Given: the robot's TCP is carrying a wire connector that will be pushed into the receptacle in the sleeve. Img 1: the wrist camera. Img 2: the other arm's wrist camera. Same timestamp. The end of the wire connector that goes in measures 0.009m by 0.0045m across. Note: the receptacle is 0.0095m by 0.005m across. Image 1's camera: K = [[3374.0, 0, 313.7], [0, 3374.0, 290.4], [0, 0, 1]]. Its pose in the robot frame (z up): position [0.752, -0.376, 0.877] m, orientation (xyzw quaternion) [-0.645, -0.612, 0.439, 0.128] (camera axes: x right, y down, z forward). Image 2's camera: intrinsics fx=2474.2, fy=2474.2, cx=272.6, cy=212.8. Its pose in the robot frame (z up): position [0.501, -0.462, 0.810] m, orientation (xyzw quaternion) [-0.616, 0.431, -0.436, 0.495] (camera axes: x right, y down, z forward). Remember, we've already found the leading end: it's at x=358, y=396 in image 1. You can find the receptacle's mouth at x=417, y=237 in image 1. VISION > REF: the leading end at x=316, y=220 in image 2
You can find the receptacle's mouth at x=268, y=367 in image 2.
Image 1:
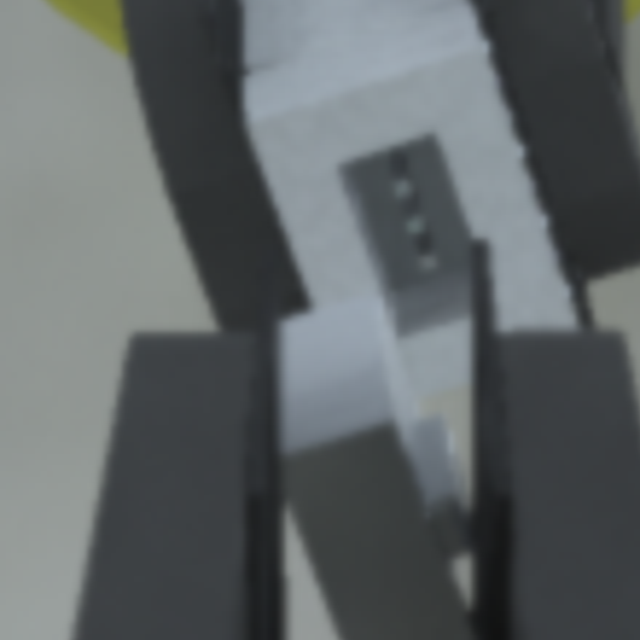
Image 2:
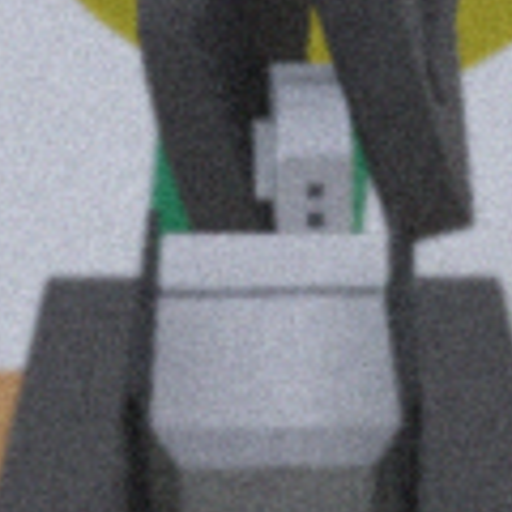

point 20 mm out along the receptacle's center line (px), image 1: x=443, y=412
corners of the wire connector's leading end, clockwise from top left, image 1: x=274, y=321, x=375, y=288, x=441, y=470, x=342, y=502
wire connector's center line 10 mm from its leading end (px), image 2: x=310, y=162
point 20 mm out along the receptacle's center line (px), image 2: x=263, y=228
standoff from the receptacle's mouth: 18.4 mm
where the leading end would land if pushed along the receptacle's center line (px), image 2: x=327, y=347
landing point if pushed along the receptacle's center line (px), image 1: x=343, y=236
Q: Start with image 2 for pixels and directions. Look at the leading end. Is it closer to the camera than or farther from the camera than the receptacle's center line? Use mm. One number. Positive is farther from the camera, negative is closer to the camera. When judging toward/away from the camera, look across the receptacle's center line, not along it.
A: -1.0
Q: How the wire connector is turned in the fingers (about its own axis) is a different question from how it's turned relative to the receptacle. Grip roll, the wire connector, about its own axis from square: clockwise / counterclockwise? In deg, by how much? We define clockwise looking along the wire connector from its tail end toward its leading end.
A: 18 deg counterclockwise
